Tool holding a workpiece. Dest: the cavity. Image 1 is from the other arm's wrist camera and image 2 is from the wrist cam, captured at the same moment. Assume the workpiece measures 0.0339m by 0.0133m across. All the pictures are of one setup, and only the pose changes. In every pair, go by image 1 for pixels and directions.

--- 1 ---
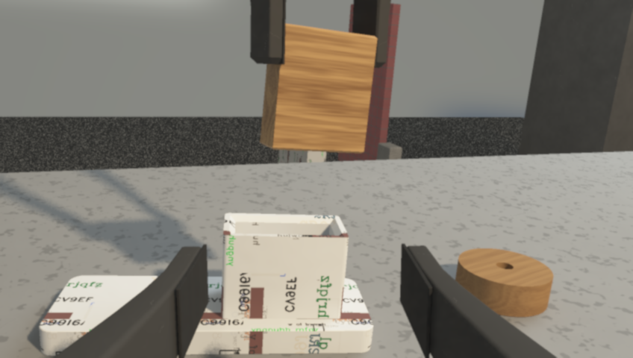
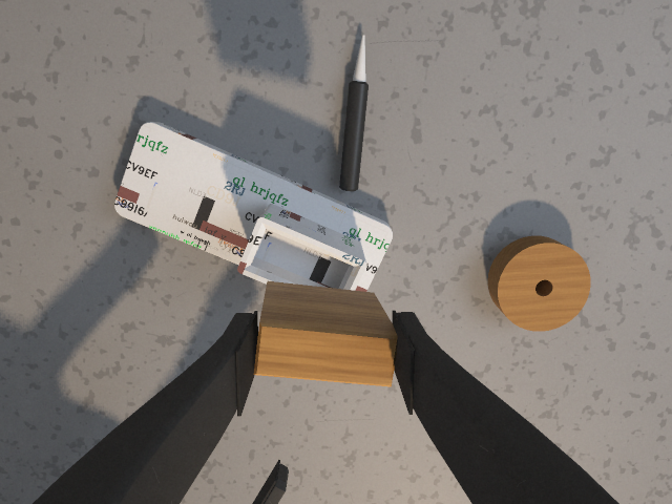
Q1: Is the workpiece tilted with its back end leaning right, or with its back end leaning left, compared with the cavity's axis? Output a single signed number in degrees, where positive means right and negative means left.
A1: 2
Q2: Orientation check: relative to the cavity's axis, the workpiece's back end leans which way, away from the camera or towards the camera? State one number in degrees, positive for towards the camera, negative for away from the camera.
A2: -5

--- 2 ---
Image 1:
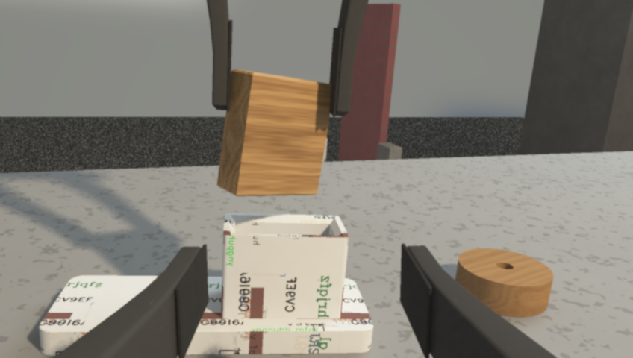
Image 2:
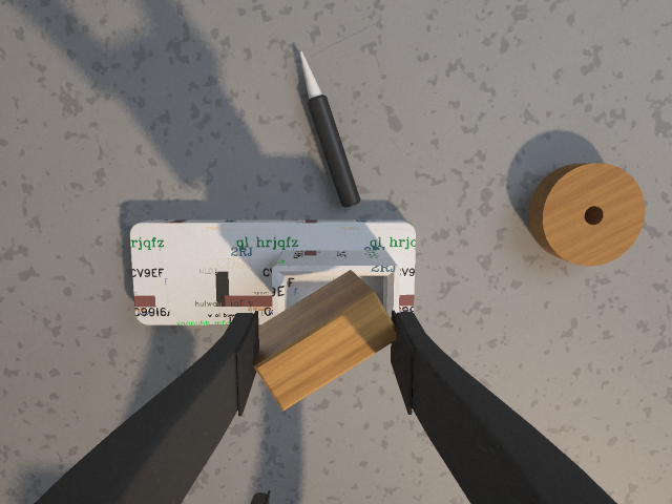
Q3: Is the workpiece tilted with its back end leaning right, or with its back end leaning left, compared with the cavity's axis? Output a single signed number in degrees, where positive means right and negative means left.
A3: 5
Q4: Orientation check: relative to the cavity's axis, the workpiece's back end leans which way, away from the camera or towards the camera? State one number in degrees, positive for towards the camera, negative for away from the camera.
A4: -4

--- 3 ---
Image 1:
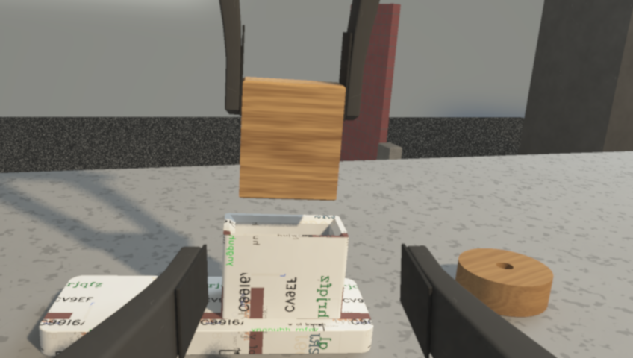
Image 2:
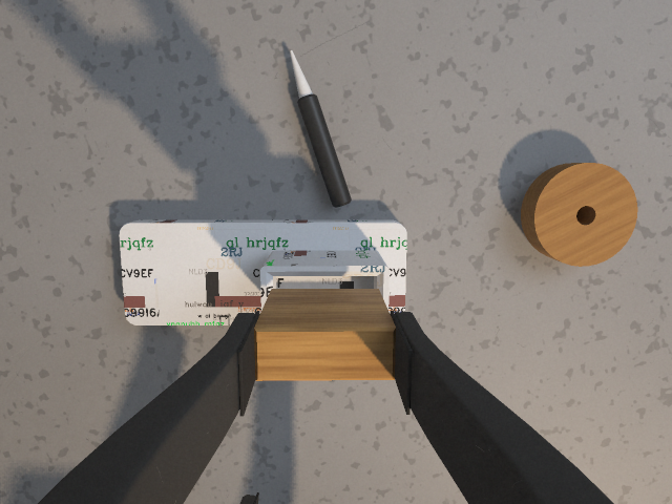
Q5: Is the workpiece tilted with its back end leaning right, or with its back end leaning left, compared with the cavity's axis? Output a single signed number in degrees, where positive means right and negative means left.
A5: 0
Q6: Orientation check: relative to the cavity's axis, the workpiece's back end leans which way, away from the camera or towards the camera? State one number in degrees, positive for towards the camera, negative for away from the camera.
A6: 0

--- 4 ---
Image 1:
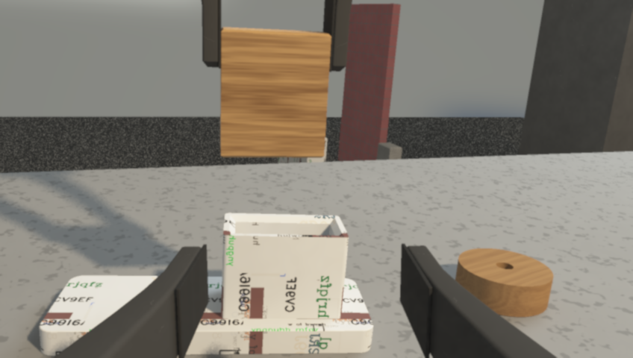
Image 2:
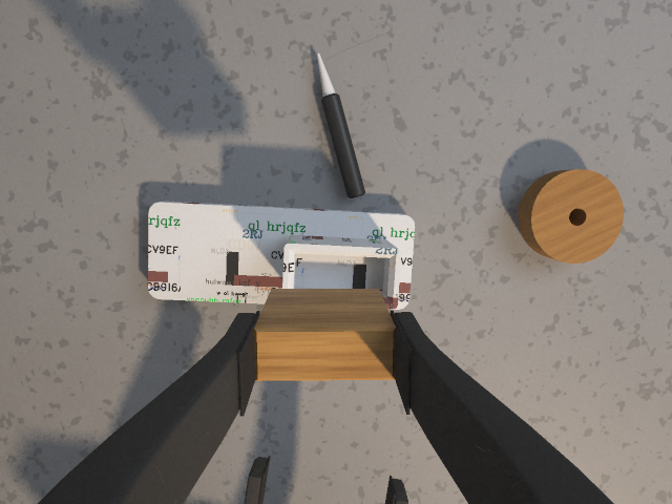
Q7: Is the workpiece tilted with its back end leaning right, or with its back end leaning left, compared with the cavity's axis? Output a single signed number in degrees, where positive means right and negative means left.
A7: -1
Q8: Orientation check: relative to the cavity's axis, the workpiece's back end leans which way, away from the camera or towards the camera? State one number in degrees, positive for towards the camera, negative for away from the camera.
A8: 2

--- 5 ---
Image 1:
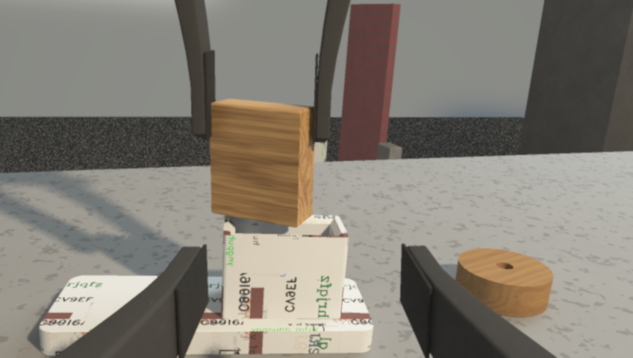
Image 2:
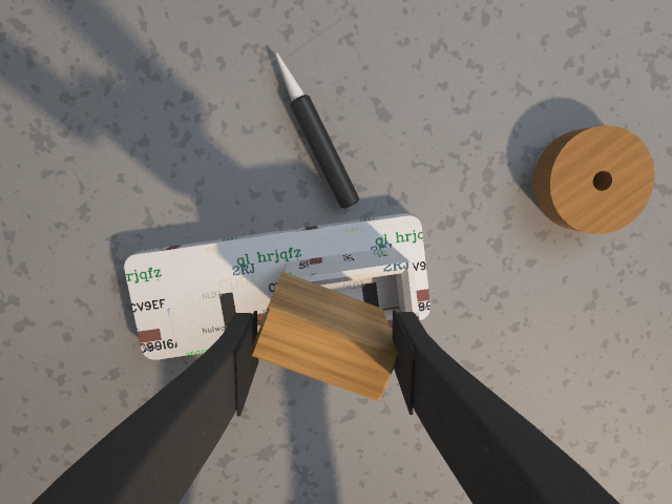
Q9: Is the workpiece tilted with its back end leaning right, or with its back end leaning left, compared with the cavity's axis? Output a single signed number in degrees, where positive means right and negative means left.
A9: -2
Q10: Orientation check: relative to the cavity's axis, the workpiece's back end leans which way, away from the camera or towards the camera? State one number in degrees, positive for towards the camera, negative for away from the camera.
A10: 0

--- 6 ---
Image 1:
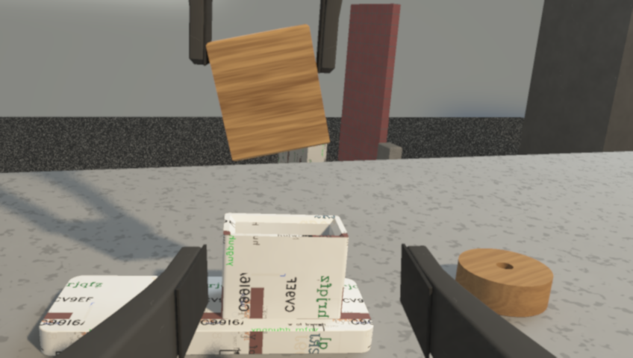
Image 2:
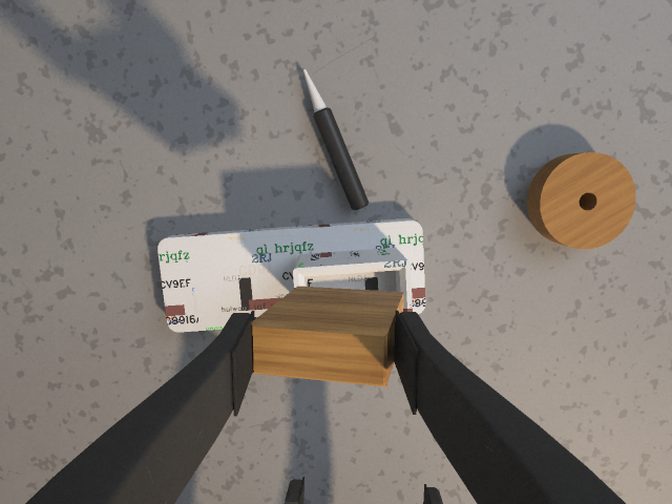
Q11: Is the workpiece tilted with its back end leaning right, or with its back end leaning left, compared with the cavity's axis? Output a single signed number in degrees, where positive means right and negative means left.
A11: -14
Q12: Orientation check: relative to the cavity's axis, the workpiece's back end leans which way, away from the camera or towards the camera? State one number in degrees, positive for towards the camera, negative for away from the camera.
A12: 1
